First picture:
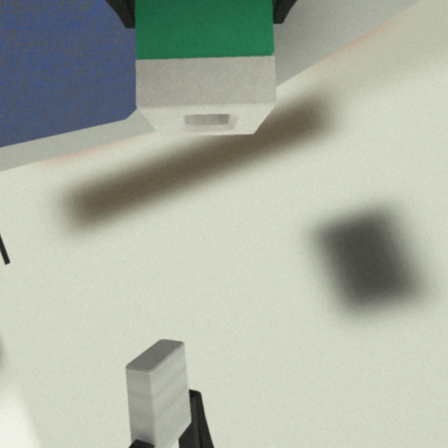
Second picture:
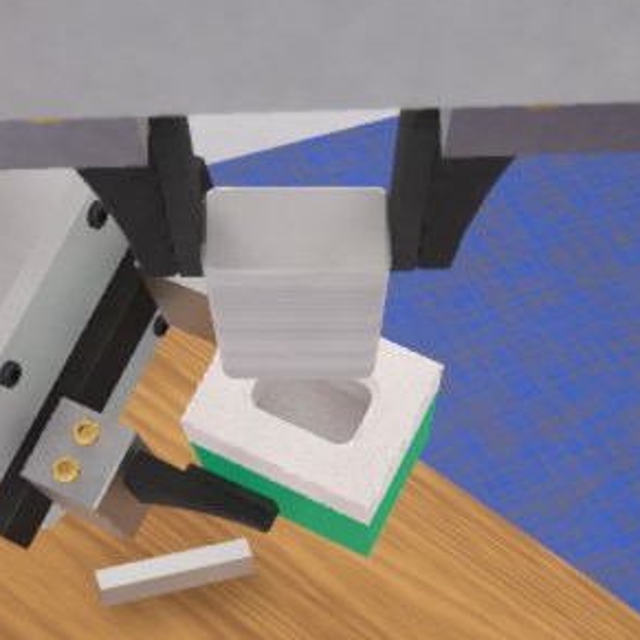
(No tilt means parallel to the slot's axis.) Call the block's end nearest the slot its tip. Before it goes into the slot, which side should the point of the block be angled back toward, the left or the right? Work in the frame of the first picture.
It should be angled back toward the right.

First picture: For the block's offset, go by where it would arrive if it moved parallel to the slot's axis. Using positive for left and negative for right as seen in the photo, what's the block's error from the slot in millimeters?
+13.9 mm

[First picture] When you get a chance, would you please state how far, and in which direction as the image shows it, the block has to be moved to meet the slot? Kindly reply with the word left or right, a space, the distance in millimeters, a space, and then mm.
right 13.9 mm

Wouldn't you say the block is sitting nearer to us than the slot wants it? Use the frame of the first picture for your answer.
No
